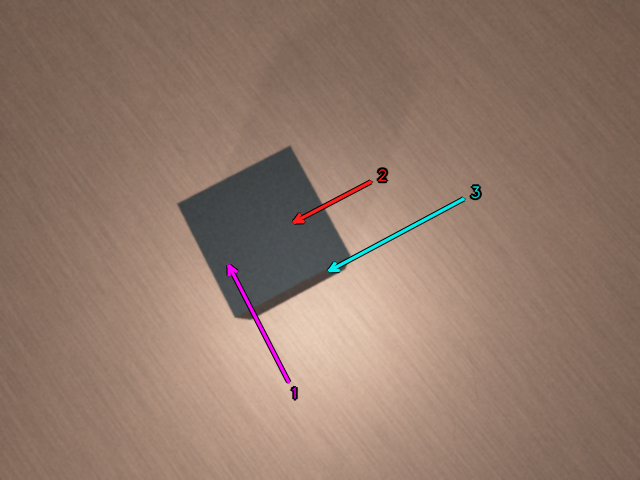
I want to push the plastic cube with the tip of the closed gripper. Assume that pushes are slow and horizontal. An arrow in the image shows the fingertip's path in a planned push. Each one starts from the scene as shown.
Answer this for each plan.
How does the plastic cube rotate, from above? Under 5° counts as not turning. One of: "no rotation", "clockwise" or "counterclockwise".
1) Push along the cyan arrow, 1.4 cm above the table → clockwise
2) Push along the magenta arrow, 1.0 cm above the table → clockwise
